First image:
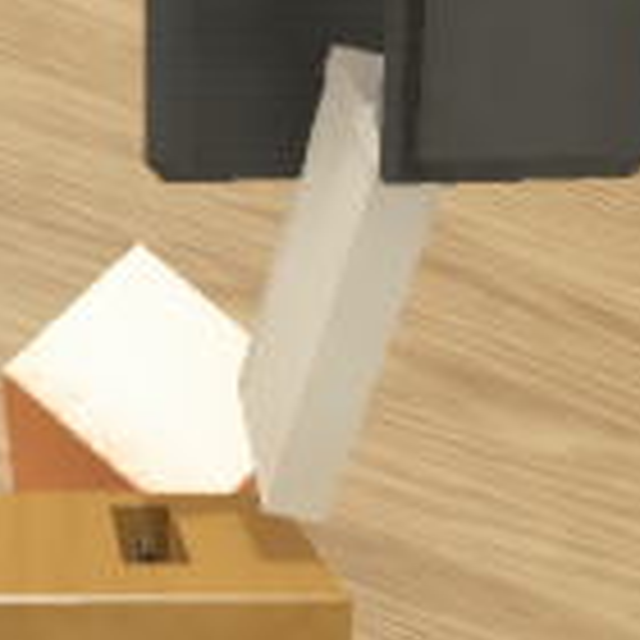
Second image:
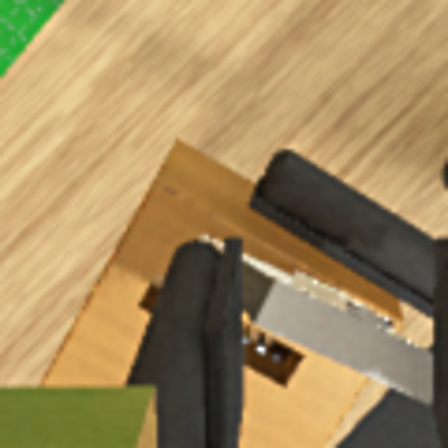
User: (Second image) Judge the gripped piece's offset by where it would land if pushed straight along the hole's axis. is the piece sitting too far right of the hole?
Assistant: yes
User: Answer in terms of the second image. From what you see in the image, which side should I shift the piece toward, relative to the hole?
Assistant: The left
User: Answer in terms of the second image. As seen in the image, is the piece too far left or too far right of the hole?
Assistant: Too far right
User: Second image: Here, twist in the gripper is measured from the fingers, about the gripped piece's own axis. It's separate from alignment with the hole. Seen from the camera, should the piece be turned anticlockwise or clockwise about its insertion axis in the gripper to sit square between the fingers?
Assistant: Anticlockwise
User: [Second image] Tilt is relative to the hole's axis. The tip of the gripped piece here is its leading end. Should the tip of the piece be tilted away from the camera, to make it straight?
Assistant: No
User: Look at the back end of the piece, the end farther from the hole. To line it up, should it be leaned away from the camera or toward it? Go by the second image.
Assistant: Away
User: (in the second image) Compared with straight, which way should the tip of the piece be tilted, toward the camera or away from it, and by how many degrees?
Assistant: Toward the camera, 4°
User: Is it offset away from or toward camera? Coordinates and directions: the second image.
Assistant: Toward
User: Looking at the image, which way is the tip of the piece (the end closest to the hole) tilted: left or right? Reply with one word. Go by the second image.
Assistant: left
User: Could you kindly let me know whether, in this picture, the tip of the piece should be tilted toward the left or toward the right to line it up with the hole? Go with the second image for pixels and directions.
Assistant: The tip should be tilted toward the right.
